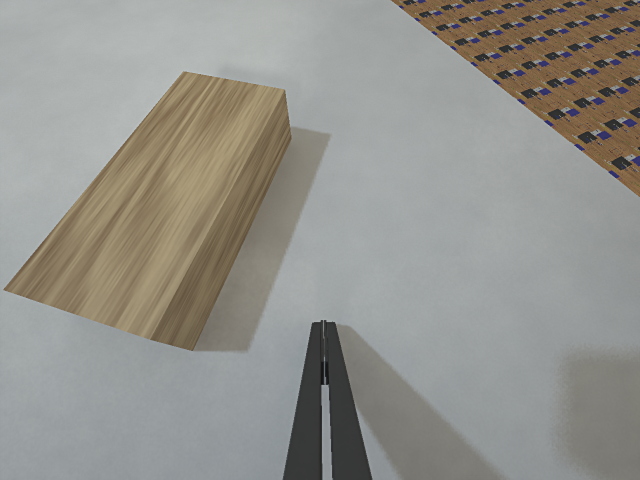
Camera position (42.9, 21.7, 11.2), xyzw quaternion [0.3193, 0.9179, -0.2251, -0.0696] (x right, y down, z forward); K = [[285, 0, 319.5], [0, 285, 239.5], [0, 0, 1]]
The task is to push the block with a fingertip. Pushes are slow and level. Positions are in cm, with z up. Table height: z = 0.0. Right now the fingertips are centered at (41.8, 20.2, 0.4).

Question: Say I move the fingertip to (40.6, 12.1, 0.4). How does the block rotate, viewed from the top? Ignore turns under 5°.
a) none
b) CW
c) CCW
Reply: c

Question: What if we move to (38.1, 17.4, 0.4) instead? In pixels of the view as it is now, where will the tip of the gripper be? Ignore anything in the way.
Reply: (348, 223)
